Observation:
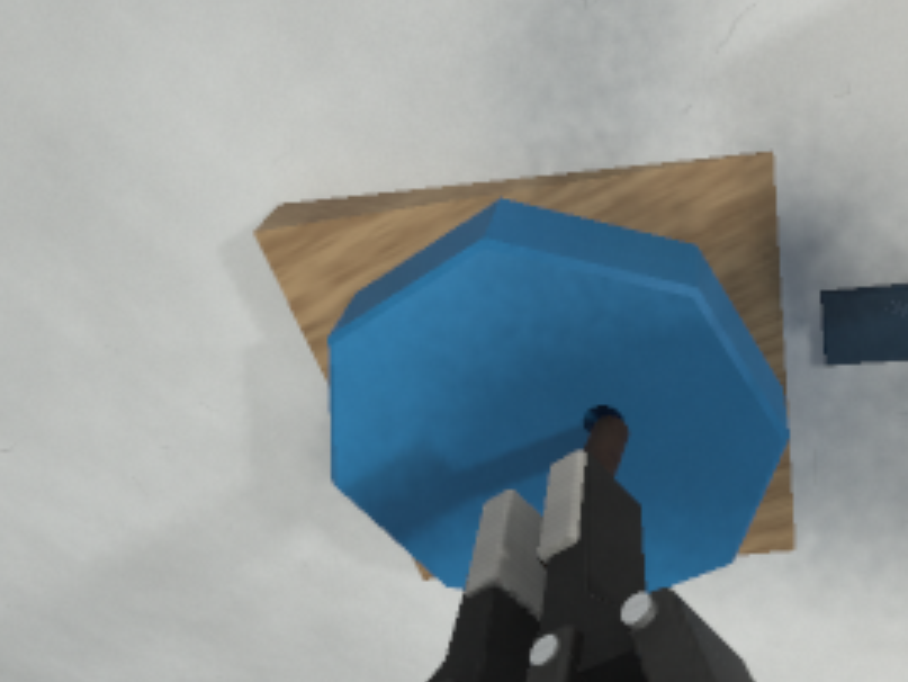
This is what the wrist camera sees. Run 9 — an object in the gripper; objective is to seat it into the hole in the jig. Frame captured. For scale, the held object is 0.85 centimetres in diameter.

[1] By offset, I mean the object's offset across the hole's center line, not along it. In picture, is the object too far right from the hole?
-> Yes
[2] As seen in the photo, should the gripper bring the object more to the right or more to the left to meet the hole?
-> It should bring it more to the left.
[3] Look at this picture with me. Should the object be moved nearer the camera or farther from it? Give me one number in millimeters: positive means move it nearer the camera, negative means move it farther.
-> +2 mm
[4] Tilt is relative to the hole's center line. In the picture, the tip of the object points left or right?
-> right
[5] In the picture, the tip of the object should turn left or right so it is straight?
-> left
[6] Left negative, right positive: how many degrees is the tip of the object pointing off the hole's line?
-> 6.9°
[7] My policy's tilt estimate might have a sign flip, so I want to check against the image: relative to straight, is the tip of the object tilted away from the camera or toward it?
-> The tip is tilted away from the camera.
